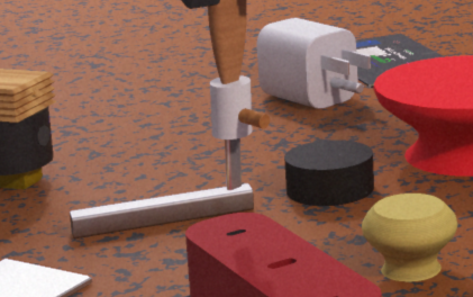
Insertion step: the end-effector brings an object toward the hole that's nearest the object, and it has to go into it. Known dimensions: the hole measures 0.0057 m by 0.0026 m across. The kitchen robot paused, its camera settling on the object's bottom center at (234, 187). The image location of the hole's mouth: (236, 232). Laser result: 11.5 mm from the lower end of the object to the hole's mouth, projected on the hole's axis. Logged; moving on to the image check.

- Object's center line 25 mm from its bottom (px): (230, 100)
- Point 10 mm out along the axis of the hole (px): (233, 198)
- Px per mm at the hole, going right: 3.7
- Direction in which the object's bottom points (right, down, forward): [-0.01, 0.97, 0.26]
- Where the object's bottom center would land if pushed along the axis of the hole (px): (236, 227)
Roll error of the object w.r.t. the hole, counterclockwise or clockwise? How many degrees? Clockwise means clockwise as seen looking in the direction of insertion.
Unclear from this view: probably between 5° clockwise and 24° counterclockwise. A closer look or another angle would help.
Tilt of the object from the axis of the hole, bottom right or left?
Left
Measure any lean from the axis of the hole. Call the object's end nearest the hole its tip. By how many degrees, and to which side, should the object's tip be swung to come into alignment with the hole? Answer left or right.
2 degrees, right
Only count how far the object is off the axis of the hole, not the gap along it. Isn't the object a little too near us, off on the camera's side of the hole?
No
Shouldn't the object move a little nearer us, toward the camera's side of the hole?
Yes
